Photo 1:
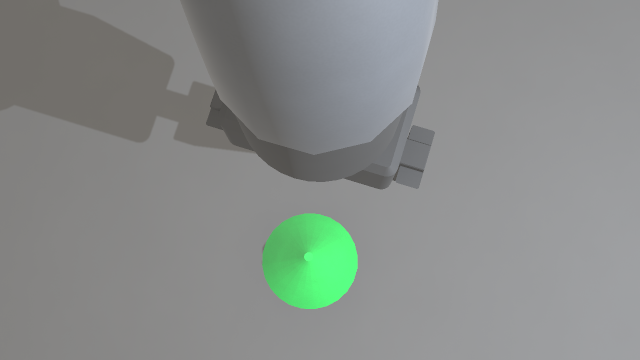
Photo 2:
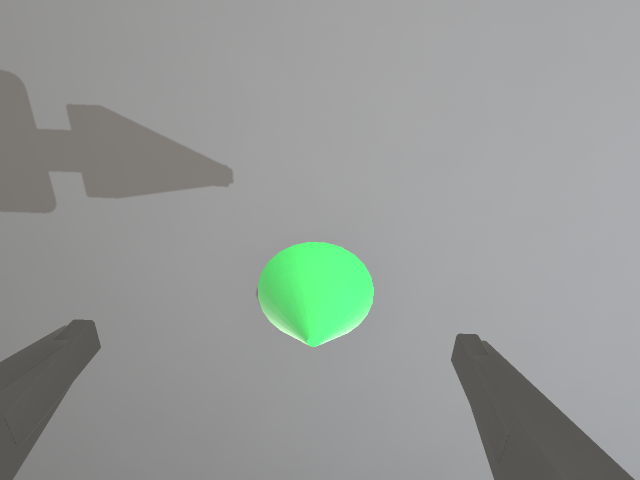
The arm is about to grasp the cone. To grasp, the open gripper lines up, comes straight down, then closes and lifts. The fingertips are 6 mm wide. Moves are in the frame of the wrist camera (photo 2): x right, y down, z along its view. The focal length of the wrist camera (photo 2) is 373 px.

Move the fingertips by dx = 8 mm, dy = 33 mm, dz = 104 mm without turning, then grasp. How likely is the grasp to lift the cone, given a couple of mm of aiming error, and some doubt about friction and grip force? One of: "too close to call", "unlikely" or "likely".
unlikely
